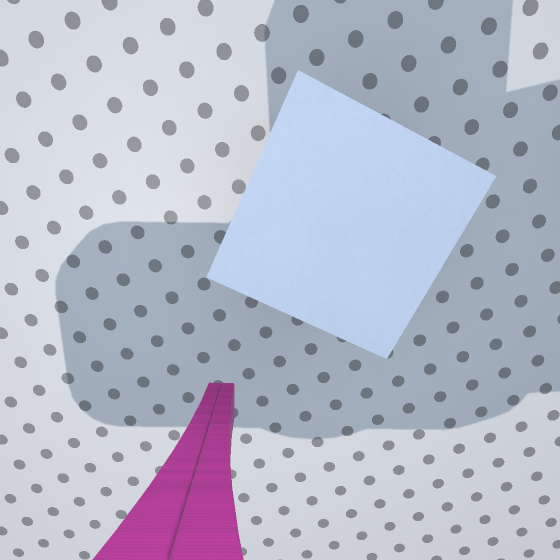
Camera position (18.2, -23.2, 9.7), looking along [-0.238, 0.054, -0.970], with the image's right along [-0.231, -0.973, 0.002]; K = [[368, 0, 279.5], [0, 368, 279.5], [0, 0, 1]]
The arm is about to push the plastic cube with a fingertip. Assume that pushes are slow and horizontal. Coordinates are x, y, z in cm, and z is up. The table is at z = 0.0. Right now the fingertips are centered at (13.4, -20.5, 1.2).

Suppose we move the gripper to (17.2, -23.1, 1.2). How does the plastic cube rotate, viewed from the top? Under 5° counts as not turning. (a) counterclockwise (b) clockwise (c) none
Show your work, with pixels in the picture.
The push goes from (222, 397) to (287, 232).
In the picture, it goes mostly up.
The center of mass is at (331, 219).
The push's line passes left of the center of mass.
Pushing up, left of the center of mass, turns it clockwise.
Answer: b

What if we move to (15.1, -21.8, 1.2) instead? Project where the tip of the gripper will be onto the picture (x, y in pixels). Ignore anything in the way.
(255, 325)

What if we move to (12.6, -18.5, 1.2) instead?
(158, 438)

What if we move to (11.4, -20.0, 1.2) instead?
(223, 465)
